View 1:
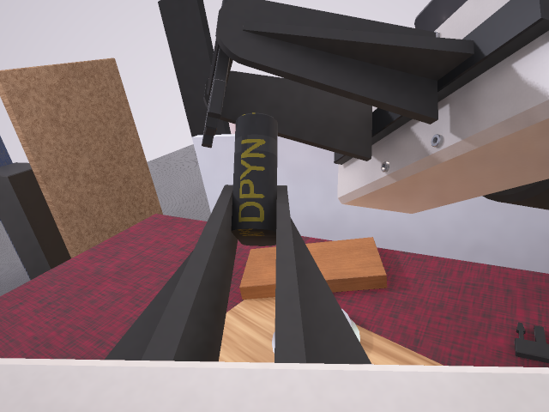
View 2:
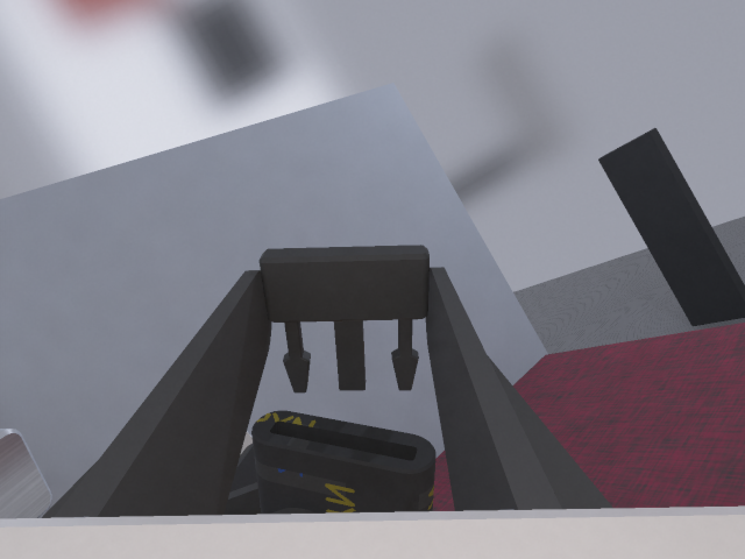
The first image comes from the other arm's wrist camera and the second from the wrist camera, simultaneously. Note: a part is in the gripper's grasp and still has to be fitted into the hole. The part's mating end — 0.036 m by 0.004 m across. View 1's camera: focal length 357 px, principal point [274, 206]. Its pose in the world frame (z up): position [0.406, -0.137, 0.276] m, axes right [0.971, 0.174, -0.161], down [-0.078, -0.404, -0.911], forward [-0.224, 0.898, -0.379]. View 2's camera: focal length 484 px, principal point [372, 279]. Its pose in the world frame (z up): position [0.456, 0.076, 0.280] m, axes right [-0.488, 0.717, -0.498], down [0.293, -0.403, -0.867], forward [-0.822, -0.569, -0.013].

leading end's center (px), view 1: [210, 132]
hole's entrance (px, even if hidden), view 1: [260, 142]
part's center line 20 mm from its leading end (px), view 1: [218, 81]
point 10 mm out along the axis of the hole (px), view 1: [261, 117]
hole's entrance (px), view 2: [341, 439]
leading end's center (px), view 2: [352, 387]
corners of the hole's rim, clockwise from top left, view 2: [277, 420], [417, 447], [414, 461], [268, 432]
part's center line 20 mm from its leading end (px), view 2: [349, 326]
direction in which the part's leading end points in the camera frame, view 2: [0.03, 0.88, 0.47]
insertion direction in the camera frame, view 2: [0.00, 0.92, 0.38]
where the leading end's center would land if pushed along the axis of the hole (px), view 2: [352, 394]
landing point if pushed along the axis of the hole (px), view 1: [209, 138]

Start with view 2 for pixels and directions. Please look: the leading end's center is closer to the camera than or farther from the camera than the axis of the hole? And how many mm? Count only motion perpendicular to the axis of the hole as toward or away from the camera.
18.1 mm farther

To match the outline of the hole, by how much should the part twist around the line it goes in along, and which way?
Clockwise, 15.5°.

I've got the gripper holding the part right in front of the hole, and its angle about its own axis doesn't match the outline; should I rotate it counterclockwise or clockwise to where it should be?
Rotate it 15.5° clockwise.

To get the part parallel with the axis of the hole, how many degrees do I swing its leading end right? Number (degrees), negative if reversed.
-2.0

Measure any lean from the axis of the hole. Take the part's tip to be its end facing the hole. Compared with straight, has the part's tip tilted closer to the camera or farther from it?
Farther from the camera.

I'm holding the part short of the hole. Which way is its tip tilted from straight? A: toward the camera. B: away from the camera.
B

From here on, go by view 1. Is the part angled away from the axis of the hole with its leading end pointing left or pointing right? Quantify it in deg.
5.7° left
